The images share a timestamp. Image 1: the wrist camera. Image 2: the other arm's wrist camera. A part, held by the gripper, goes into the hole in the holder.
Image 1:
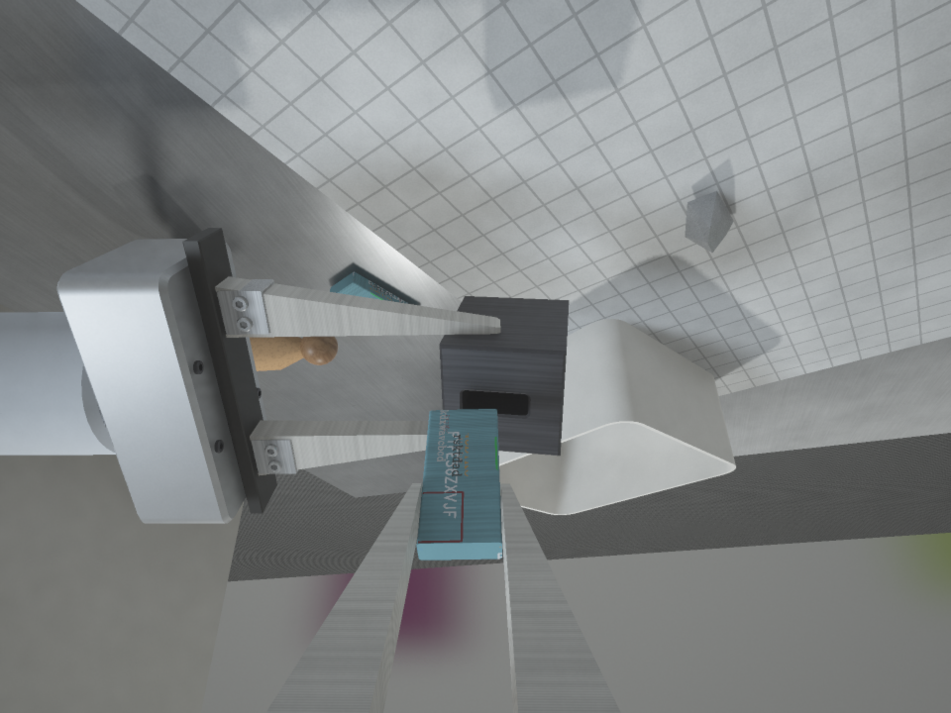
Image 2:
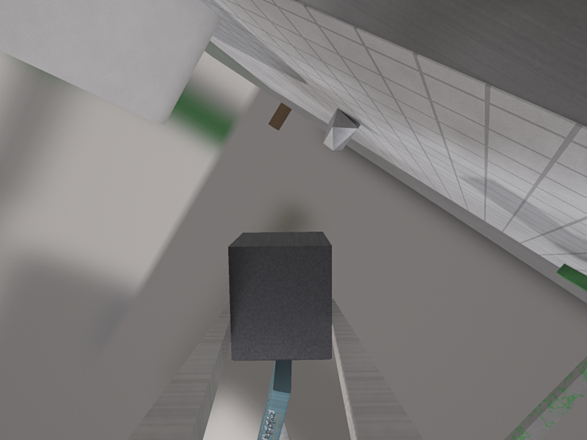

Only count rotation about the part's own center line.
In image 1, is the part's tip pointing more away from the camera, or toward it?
away

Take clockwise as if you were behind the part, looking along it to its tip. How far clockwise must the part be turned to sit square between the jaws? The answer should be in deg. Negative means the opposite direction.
2

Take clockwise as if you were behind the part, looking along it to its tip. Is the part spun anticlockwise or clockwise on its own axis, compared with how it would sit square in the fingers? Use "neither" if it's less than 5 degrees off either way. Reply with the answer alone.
neither

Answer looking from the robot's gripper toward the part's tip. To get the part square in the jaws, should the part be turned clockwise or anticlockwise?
clockwise
